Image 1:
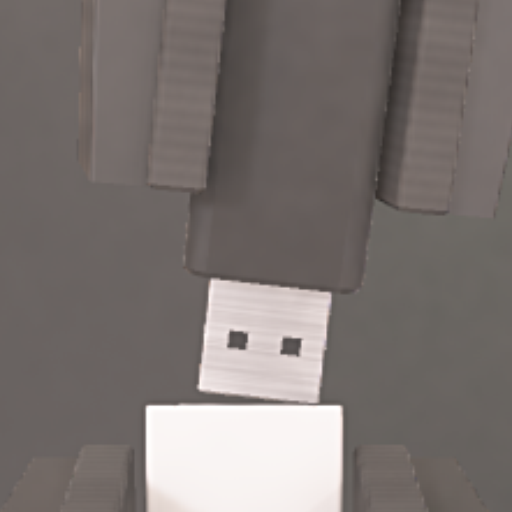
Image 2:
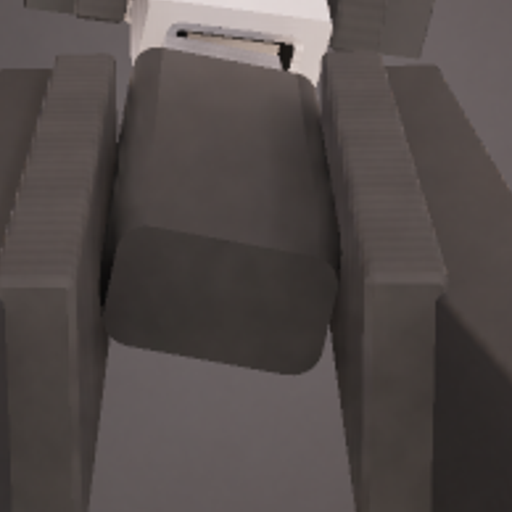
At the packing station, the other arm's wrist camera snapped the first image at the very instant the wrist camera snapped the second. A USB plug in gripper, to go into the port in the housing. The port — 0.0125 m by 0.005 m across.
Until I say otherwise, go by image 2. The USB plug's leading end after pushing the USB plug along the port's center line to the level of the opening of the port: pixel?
(217,57)
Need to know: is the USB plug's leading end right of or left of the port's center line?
left
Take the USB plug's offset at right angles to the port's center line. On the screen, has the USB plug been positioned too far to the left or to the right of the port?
It has been positioned too far to the left.
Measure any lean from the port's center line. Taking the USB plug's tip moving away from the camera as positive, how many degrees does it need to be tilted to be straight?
-16°
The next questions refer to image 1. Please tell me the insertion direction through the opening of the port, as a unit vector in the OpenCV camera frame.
[0.00, 1.00, -0.08]
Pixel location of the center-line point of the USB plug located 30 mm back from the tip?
(294,95)
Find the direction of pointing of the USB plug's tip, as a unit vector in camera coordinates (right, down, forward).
[-0.11, 0.98, 0.18]
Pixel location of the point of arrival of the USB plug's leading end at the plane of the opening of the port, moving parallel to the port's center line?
(258,405)
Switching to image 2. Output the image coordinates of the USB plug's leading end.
(218,64)
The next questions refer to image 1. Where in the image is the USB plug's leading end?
(258,393)
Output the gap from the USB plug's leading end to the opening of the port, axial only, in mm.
1.3 mm
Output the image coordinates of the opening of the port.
(244,405)
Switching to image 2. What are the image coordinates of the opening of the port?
(231,56)
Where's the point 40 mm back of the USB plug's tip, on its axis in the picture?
(219,245)
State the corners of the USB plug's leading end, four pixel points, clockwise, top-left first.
(165,33), (280,55), (271,96), (156,74)
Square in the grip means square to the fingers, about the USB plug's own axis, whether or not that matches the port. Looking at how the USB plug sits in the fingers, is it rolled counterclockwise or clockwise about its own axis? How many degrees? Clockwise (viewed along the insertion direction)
clockwise, 12°
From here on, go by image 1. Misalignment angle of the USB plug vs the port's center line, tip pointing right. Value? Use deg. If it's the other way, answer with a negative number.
-7
